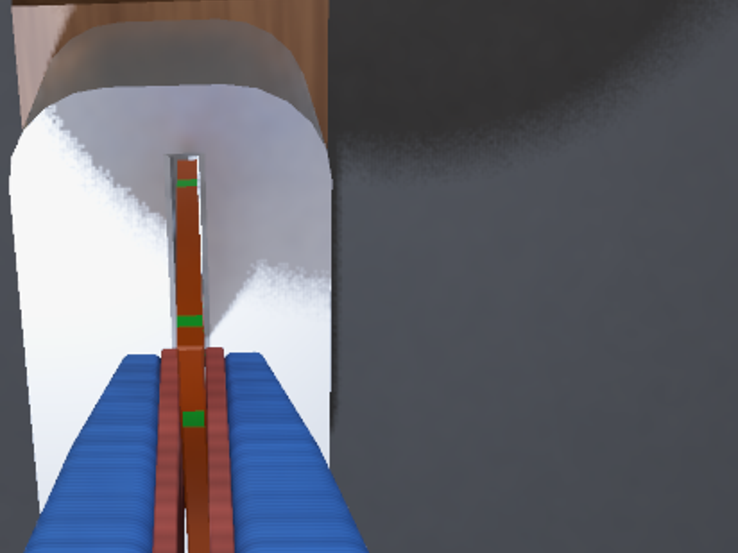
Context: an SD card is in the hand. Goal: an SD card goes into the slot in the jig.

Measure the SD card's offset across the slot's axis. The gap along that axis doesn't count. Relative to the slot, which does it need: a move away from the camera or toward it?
away

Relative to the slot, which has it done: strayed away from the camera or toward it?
toward

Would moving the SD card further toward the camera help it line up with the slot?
No

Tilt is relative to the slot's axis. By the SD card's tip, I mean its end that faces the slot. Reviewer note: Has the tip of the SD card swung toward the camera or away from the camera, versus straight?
The tip has swung 1.9° toward the camera.

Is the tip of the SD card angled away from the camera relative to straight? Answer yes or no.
no

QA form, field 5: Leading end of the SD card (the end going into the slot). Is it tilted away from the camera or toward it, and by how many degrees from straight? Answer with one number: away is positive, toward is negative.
-1.9°
